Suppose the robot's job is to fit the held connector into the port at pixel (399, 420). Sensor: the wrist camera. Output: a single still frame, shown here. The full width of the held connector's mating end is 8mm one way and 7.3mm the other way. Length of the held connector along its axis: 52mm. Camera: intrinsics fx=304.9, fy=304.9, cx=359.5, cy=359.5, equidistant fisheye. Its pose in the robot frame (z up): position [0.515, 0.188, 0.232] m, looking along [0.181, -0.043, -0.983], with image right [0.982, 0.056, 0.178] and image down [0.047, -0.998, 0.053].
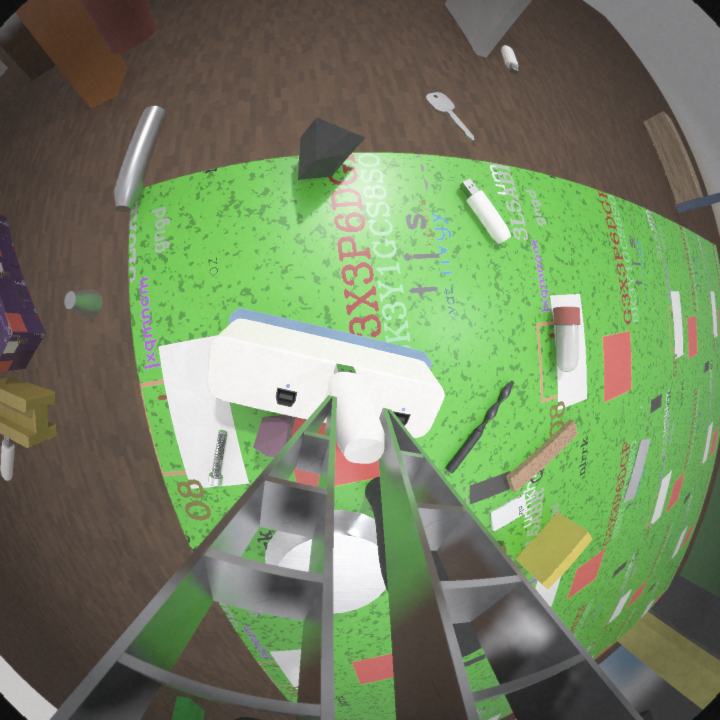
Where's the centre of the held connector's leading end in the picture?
[342, 372]

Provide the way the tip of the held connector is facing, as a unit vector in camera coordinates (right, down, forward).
[-0.17, -0.41, 0.89]

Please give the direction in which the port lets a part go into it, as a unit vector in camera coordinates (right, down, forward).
[-0.09, -0.39, 0.92]

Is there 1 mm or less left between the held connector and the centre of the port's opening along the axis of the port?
No

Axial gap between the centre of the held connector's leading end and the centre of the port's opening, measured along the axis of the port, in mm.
6.3 mm

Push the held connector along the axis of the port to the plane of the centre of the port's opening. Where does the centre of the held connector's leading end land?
[342, 366]

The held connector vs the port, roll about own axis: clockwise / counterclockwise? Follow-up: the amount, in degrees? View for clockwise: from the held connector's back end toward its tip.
0°

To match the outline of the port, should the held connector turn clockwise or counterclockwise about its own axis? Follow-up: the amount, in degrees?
0°

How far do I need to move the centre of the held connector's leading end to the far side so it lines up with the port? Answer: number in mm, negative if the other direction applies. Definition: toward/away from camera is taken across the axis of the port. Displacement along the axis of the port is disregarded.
37.2

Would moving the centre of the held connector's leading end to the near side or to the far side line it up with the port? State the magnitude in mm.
37.2 mm to the far side

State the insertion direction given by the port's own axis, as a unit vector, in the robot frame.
[0.06, 0.34, -0.94]

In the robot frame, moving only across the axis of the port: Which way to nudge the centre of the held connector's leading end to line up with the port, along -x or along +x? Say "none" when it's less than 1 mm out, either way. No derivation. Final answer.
+x

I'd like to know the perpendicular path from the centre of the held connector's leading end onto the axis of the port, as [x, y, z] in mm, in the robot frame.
[31.5, -27.0, -7.9]

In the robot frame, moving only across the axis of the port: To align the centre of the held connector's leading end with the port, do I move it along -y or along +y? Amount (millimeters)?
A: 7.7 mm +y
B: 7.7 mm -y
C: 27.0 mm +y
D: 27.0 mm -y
D

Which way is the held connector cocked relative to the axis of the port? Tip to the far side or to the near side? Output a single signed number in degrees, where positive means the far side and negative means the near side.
-3

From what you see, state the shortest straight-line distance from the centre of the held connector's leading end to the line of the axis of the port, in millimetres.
42.2
